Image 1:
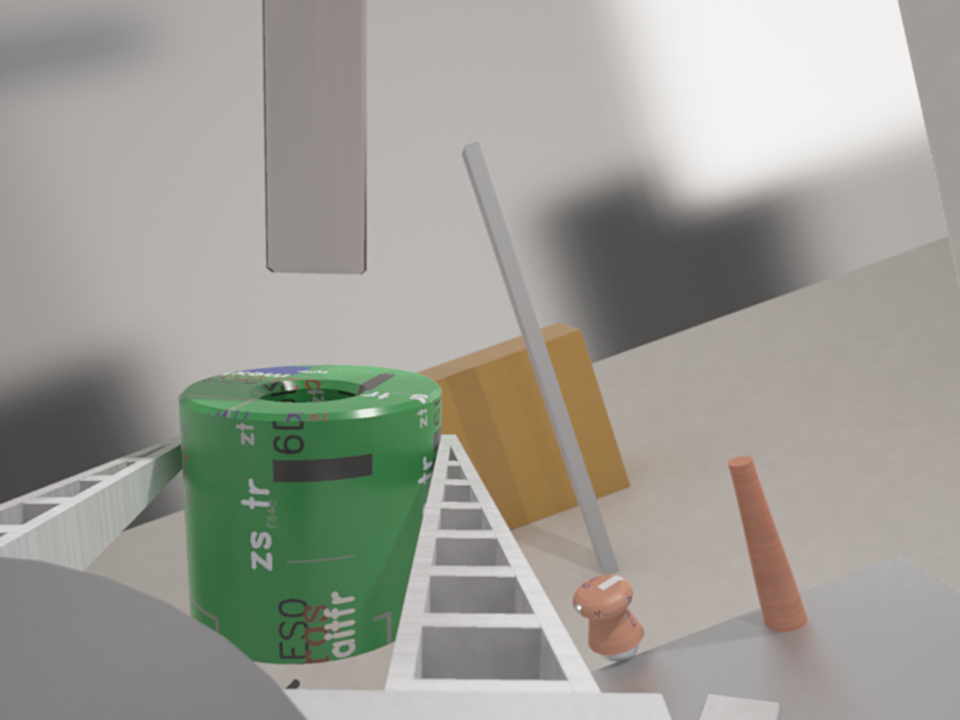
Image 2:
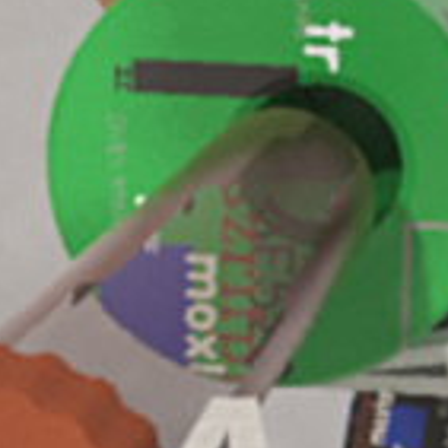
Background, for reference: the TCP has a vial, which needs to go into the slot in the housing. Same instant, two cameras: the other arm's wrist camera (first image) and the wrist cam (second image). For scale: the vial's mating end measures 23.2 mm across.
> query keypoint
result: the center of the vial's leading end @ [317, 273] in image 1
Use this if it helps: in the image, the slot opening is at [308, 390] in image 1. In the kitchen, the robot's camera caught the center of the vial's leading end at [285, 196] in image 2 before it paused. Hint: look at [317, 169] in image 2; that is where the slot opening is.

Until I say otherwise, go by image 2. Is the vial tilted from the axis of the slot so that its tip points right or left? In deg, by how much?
right, 2.5 deg
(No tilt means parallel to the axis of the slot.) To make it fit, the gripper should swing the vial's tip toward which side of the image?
Left
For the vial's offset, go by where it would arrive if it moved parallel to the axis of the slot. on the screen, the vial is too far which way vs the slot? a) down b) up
b
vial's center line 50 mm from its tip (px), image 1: [316, 51]
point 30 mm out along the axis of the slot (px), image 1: [306, 265]
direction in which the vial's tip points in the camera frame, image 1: [-0.02, 0.99, 0.12]
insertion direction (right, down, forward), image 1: [-0.02, 0.99, 0.16]
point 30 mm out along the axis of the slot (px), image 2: [284, 220]
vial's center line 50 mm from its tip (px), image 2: [191, 306]
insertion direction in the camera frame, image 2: [0.02, -0.22, 0.98]
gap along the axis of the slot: 28.3 mm
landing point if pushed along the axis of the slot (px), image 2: [316, 150]
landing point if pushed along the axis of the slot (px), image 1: [319, 390]
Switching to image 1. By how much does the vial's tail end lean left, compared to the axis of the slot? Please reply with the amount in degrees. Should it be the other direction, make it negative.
-0.8
